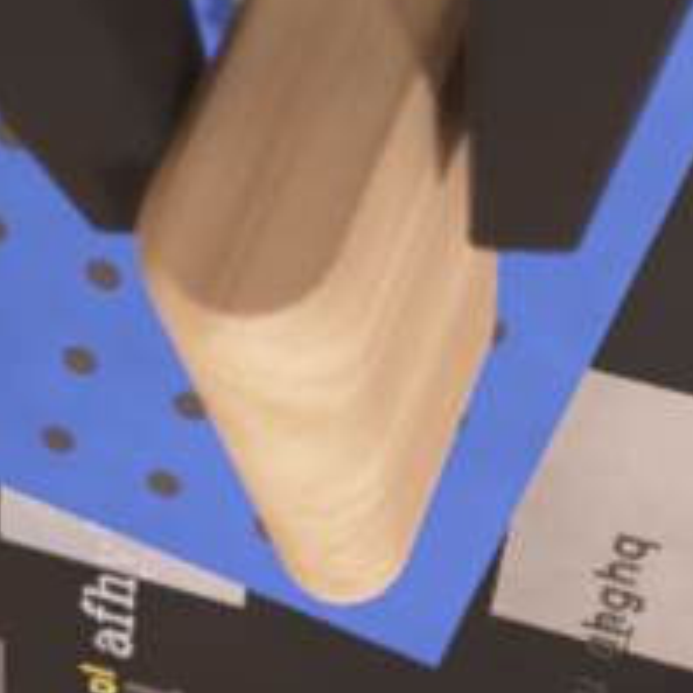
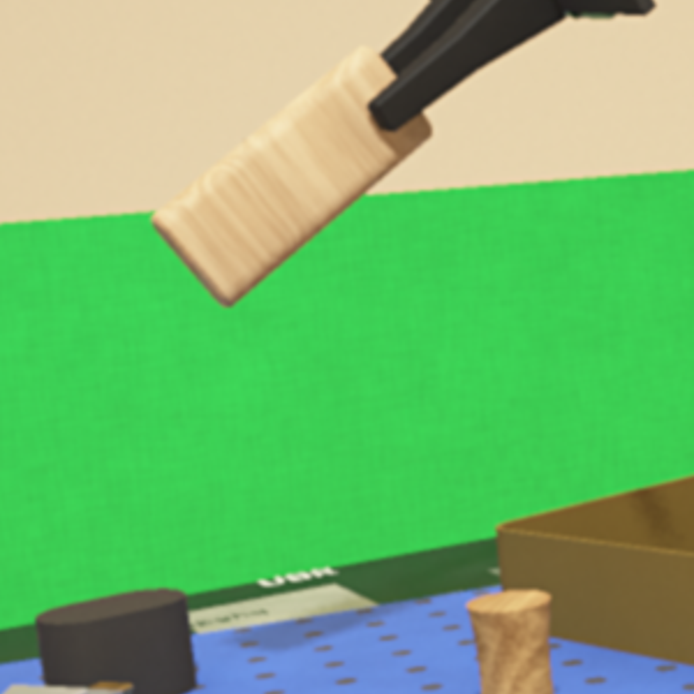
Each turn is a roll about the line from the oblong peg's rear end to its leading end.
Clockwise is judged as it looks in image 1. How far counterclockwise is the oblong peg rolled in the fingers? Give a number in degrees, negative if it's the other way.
-18
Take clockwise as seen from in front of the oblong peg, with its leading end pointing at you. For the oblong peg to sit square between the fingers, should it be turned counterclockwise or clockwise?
clockwise
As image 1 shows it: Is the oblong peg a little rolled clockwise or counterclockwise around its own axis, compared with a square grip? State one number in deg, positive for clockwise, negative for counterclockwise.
18
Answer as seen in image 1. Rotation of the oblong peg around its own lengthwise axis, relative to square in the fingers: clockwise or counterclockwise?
clockwise
